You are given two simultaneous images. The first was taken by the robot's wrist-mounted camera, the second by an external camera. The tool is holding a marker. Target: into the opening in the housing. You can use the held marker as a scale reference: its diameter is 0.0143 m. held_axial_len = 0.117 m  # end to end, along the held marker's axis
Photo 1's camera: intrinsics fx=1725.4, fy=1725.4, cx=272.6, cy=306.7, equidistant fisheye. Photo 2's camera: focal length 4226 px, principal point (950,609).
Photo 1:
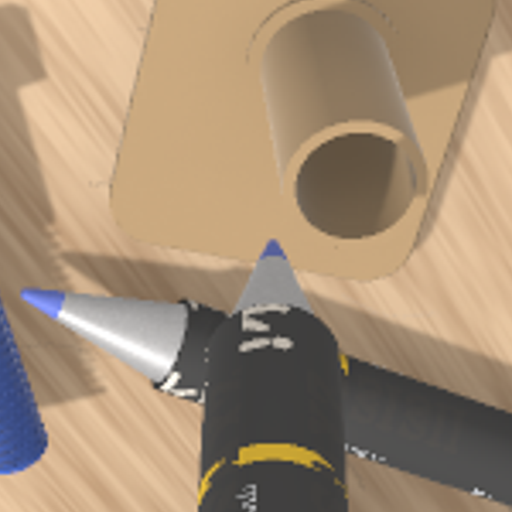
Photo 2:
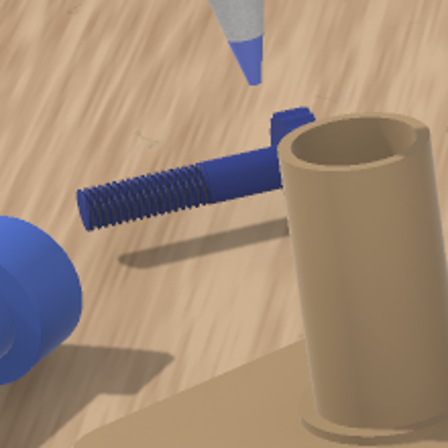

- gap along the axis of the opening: 6.9 mm
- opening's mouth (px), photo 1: (355,186)
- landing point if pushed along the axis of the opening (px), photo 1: (268,214)
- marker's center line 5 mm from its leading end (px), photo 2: (246,42)
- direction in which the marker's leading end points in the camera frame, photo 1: [0.00, -0.55, 0.84]
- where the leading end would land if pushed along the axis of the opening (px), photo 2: (263,139)
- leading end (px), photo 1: (273,244)
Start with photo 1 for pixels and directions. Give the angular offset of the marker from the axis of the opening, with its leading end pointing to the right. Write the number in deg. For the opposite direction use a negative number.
4.8
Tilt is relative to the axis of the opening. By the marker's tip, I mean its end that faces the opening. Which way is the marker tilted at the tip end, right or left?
Right
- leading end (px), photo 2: (255,83)
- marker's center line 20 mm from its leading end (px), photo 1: (273,340)
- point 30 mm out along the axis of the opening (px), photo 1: (391,326)
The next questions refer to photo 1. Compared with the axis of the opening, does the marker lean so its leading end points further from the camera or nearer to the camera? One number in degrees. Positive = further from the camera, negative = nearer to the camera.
1.2
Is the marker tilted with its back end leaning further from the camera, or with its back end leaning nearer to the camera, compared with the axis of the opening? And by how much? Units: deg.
1.2 degrees nearer
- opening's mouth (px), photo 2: (353,141)
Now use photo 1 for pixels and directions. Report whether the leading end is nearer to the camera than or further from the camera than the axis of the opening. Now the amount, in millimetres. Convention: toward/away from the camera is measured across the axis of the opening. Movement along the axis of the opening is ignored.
1.4 mm further
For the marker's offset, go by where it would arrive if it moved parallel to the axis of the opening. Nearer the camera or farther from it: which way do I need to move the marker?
Nearer the camera.
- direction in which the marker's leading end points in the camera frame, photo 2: [0.13, 0.89, 0.44]
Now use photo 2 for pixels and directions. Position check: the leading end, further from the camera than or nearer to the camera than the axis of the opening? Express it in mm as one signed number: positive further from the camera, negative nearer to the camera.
4.2
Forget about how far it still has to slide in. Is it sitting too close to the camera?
No
